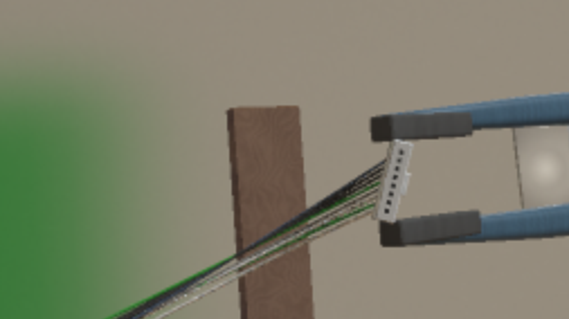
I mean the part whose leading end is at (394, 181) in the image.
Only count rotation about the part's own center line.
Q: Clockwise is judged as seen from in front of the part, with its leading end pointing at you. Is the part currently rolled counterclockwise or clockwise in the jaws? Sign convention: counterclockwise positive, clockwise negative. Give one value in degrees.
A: -18.8

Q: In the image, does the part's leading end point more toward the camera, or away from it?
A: toward

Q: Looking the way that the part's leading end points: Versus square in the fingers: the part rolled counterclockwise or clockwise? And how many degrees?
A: counterclockwise, 18.8°
